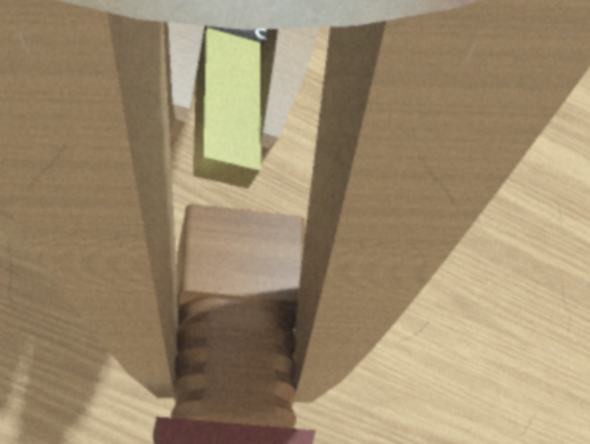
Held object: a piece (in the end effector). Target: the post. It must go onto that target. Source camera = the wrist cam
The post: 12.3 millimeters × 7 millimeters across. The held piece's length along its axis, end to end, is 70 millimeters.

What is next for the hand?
Twist the piece 12 degrees clockwise, as seen from its rear end. Shift the piece 2.8 mm left and 3.5 mm toward the camera. Then push it straight on.
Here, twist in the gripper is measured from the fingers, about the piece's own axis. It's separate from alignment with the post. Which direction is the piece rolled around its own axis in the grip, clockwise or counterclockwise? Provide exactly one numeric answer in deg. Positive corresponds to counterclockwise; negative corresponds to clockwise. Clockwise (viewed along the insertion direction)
-8
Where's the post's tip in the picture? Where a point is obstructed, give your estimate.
x=226, y=173
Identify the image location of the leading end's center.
x=239, y=234
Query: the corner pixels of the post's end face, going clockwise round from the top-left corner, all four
x=203, y=156, x=260, y=170, x=247, y=189, x=192, y=176
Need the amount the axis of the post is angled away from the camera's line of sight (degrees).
54 degrees
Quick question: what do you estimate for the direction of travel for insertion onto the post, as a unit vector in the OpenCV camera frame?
[0.01, -0.92, 0.39]
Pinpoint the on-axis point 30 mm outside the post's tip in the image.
x=224, y=301
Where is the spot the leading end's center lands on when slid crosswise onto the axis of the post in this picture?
x=225, y=225
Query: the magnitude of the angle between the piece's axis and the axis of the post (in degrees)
1 degree
